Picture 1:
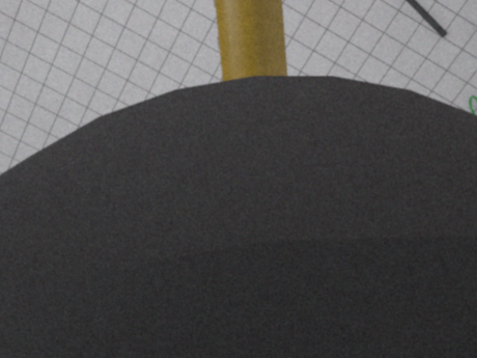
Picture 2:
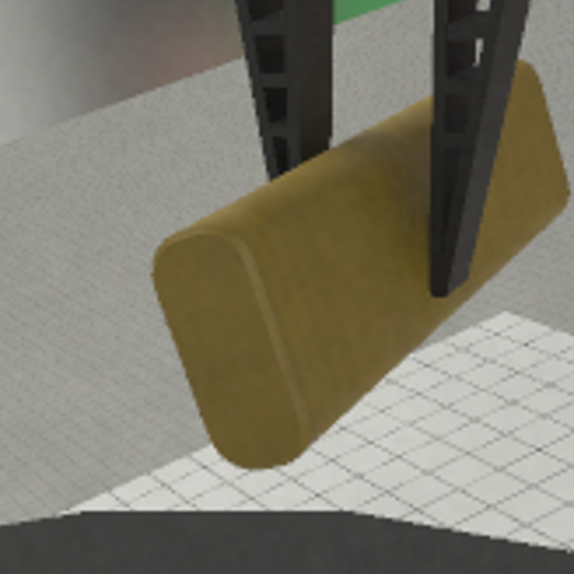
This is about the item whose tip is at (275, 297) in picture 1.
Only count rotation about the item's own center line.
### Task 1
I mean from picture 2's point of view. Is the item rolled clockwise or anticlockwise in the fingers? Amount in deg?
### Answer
Anticlockwise, 20 degrees
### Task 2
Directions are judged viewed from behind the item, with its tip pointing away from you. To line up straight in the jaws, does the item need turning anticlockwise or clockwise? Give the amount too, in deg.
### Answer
Anticlockwise, 20 degrees
